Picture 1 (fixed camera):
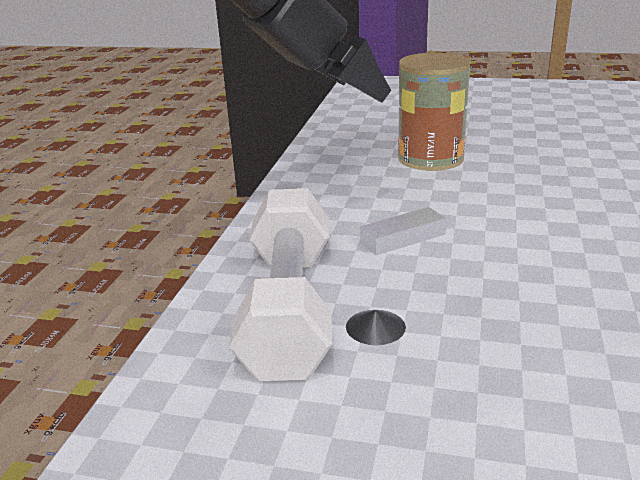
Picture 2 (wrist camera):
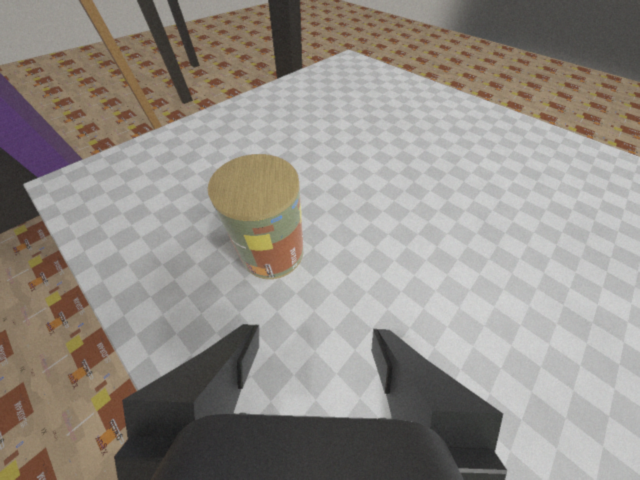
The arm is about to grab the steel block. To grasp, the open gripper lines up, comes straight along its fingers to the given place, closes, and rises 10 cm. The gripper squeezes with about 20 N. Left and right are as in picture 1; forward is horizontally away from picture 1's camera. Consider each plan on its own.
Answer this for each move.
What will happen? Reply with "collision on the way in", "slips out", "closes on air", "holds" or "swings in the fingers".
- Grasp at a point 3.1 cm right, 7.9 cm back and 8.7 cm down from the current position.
closes on air
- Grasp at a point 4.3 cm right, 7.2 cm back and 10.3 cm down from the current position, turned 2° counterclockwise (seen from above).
holds
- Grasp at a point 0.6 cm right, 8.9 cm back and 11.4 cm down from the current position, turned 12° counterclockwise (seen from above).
collision on the way in
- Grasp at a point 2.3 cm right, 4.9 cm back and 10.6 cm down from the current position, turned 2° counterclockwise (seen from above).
collision on the way in
